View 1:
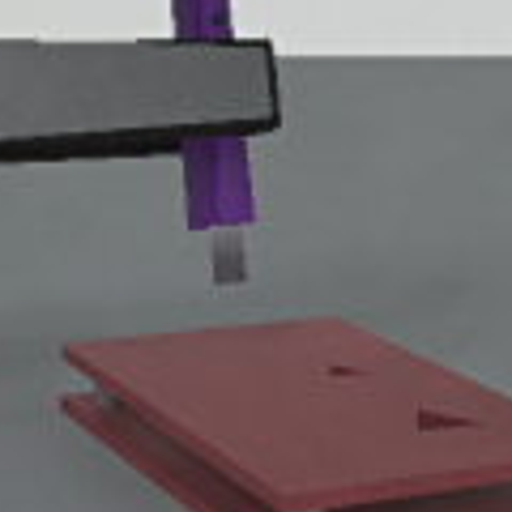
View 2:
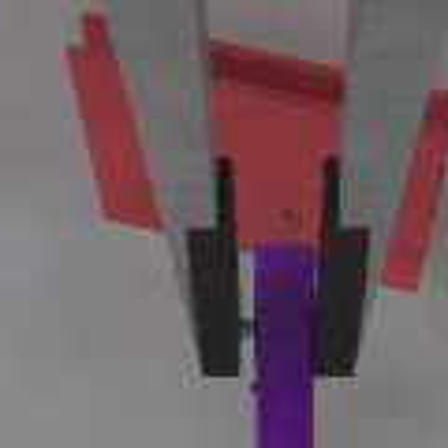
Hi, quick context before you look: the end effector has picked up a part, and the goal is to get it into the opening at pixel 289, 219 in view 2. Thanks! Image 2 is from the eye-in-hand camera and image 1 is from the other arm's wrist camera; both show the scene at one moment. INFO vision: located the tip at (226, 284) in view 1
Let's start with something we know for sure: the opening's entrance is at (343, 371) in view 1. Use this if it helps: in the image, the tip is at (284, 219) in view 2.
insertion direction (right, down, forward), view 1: [-0.03, 0.99, 0.14]

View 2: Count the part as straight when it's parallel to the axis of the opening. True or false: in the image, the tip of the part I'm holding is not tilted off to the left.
False

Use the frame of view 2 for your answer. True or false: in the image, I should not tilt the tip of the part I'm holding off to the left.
True
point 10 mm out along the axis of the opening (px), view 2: (275, 261)

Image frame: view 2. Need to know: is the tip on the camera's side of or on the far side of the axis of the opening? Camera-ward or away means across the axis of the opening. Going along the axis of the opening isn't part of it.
camera's side
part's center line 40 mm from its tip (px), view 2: (284, 422)
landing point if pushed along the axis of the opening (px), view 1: (224, 379)

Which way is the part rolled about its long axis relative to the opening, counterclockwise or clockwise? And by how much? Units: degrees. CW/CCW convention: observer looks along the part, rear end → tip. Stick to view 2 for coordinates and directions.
Unclear from this view: somewhere between 14° clockwise and 23° counterclockwise. A closer look or another angle would help.
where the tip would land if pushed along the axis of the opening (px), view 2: (303, 163)
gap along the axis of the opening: 0.0127 m
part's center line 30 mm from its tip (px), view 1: (205, 55)
